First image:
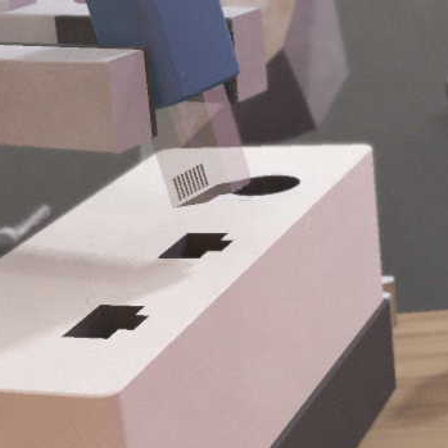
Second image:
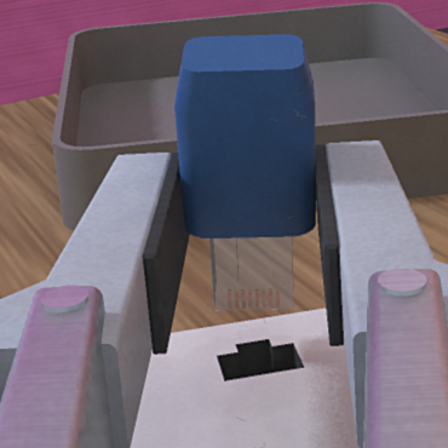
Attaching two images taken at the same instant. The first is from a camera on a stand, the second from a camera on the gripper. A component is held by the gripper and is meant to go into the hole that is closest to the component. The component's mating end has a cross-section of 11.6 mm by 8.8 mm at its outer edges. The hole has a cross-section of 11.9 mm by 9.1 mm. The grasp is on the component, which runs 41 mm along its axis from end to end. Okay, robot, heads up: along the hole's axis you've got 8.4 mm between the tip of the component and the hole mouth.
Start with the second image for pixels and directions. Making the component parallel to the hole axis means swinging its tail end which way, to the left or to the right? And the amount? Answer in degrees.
0.9° left

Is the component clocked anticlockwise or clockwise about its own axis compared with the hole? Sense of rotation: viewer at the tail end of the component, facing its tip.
Clockwise

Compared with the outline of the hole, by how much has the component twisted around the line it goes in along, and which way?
Clockwise, 12.8°.

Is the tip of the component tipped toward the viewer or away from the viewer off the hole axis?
Away

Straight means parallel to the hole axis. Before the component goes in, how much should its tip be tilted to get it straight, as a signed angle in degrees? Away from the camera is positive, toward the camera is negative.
-11.7°

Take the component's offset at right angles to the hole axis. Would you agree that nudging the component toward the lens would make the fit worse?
No

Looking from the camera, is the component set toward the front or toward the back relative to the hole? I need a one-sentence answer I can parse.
It is set toward the back.
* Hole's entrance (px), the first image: (193, 245)
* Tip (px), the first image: (212, 193)
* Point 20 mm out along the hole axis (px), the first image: (177, 116)
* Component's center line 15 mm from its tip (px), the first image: (182, 95)
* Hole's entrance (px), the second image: (259, 361)
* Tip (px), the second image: (254, 295)
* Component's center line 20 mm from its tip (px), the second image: (249, 185)
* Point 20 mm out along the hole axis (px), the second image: (251, 238)
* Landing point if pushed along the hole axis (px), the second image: (257, 344)
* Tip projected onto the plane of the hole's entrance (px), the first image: (218, 247)
